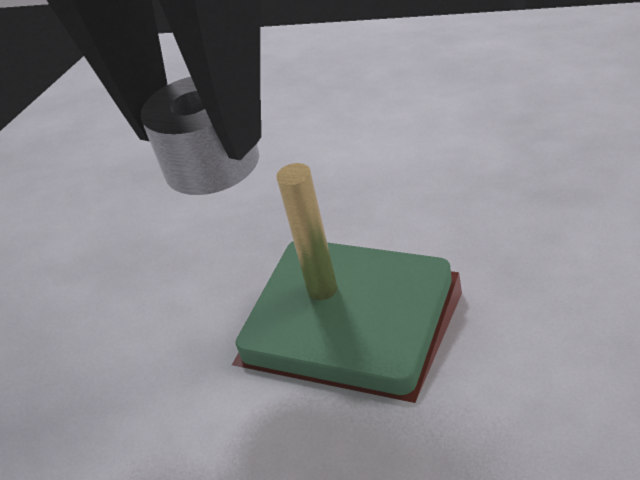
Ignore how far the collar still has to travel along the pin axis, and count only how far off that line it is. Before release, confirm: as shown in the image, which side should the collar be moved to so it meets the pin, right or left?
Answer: Right
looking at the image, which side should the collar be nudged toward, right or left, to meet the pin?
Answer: right
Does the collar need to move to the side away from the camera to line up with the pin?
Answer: Yes
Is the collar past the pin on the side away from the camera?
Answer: No
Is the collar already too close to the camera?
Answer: Yes
